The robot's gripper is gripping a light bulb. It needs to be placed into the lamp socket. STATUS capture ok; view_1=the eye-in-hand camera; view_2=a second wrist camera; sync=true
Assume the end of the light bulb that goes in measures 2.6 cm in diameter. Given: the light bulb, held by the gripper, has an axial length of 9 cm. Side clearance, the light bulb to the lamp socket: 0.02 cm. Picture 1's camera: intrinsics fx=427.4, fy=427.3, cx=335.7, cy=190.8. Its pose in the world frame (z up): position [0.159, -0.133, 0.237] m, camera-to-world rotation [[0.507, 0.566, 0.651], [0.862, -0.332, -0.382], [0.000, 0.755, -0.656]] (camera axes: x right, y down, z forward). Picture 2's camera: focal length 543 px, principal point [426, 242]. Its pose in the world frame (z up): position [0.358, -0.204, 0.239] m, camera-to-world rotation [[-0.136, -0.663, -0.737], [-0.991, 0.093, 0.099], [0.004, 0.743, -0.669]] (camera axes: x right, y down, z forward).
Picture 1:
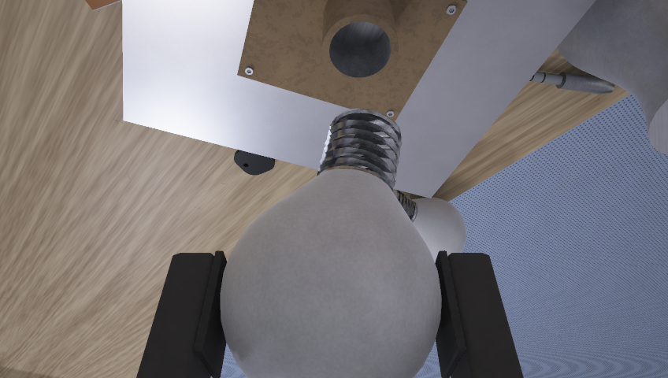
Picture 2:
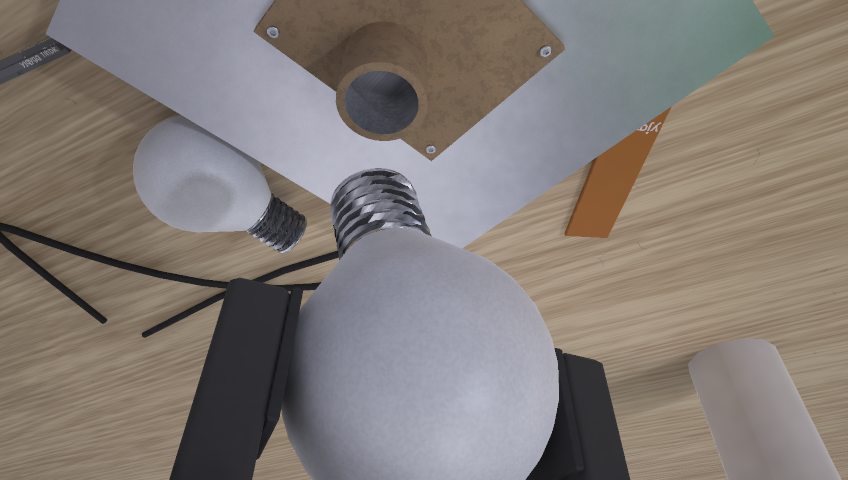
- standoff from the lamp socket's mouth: 51.3 mm
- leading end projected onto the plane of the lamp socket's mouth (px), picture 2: [381, 101]
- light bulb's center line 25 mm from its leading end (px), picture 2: [389, 261]
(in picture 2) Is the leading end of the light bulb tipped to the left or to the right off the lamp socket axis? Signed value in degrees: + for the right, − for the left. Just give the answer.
-13
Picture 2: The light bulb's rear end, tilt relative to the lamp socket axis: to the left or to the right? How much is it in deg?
right, 13 degrees
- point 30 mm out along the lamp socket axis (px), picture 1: [363, 93]
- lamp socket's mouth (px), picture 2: [381, 104]
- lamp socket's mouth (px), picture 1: [360, 51]
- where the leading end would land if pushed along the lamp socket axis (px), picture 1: [360, 53]
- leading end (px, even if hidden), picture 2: [372, 201]
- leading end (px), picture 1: [366, 132]
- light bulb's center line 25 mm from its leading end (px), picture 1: [353, 190]
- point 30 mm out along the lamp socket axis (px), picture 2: [376, 157]
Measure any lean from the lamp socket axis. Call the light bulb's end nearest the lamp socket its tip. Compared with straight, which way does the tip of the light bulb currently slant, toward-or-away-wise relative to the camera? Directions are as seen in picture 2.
Away from the camera
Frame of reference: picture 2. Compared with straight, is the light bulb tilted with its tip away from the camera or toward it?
It's tilted with its tip away from the camera.
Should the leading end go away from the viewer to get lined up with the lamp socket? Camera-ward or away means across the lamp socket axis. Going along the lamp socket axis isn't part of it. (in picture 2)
yes
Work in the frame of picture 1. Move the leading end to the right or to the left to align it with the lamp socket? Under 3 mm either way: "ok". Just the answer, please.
ok
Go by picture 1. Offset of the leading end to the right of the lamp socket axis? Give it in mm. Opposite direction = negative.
0.1
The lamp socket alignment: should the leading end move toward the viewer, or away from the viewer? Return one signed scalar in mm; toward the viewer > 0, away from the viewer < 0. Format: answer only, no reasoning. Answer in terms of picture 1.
0.9
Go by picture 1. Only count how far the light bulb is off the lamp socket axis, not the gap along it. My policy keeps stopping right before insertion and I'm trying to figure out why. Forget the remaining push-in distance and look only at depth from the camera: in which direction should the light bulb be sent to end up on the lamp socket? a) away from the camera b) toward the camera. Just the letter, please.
b
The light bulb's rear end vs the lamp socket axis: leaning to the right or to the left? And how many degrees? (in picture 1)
left, 12 degrees
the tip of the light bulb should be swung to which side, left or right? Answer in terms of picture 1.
left
